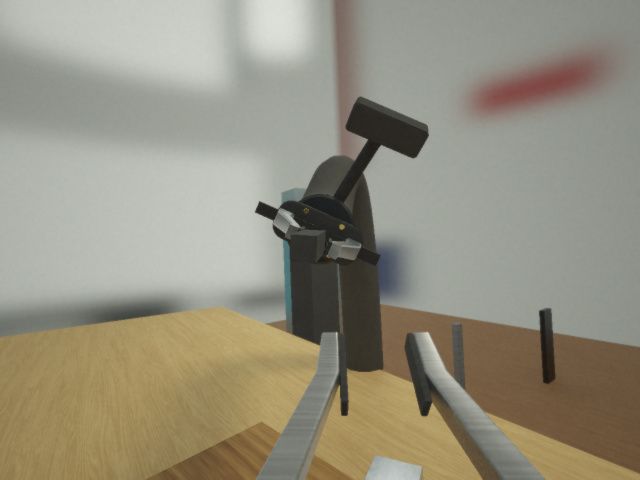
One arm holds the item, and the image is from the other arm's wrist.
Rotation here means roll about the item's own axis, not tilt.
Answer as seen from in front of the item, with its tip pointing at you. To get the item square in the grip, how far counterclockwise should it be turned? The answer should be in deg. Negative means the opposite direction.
-21
